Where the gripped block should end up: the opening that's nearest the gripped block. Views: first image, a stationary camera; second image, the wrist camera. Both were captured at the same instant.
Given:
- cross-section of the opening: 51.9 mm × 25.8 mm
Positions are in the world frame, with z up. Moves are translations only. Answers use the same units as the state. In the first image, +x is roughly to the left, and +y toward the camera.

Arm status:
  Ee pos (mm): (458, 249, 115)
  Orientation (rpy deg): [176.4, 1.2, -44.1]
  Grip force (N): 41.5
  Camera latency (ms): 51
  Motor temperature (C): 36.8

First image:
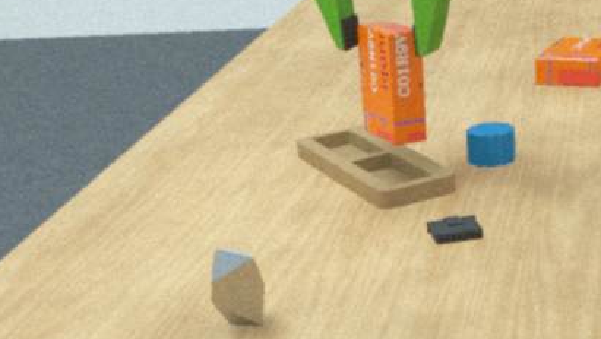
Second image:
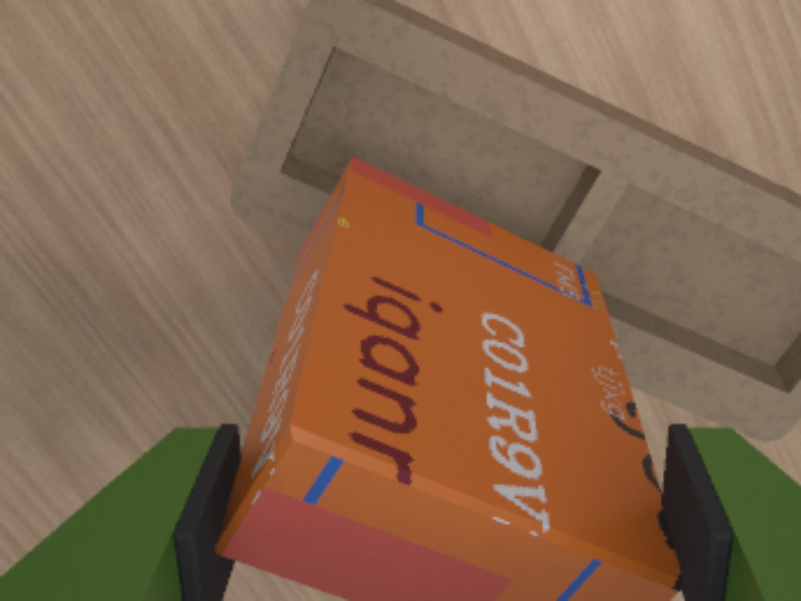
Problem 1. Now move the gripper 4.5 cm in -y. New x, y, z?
(458, 204, 115)
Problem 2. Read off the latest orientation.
[176.4, 1.2, -44.1]
